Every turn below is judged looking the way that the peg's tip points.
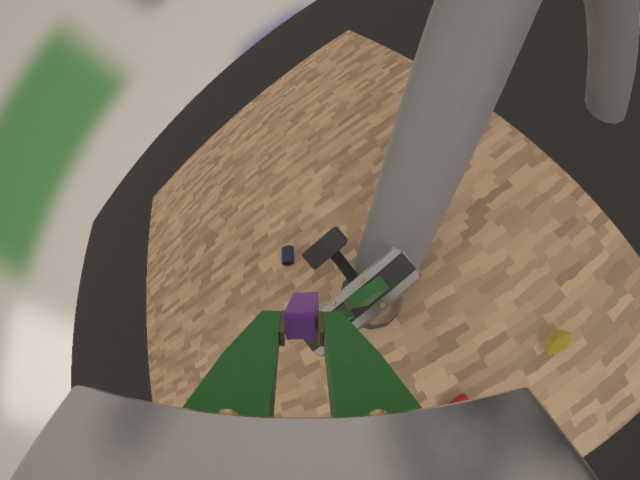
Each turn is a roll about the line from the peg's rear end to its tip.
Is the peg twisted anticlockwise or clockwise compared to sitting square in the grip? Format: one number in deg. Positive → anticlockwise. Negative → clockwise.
5
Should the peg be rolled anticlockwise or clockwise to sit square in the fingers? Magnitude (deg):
Clockwise, 5°
